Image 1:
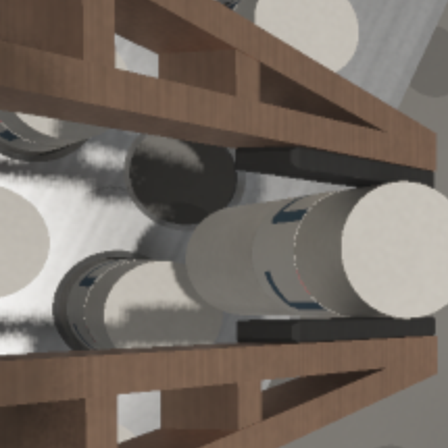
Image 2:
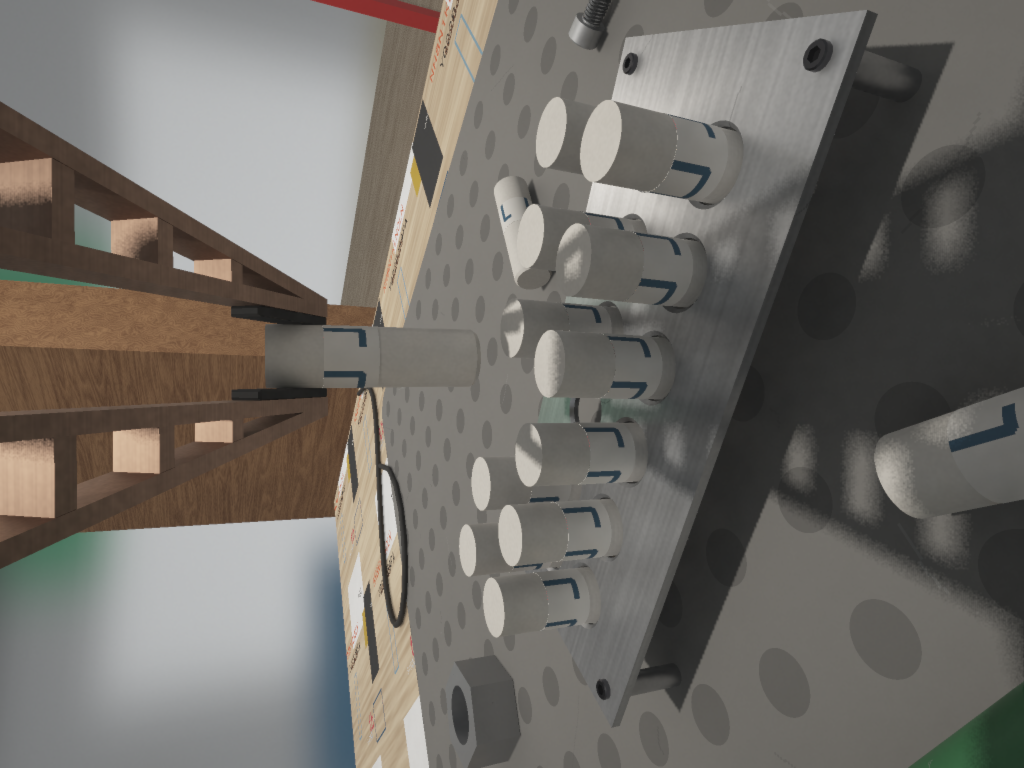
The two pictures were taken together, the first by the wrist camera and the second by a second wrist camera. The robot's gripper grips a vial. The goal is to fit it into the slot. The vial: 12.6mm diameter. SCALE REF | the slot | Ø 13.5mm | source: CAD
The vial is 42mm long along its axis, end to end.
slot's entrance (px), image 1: [186, 174]
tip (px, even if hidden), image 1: [240, 260]
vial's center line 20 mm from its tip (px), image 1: [310, 256]
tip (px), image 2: [473, 358]
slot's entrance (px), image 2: [584, 410]
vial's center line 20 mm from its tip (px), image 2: [381, 357]
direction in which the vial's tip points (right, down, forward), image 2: [0.94, -0.01, 0.35]
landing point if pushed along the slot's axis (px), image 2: [589, 363]
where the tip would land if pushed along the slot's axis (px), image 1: [174, 259]

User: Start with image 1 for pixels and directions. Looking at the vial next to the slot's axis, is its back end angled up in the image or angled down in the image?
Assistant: up

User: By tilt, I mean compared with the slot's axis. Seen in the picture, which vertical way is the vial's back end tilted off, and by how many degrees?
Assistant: Up, 2°

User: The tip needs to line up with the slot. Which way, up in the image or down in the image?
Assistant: up

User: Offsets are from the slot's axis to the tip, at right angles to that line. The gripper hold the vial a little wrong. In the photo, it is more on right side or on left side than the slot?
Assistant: Left side
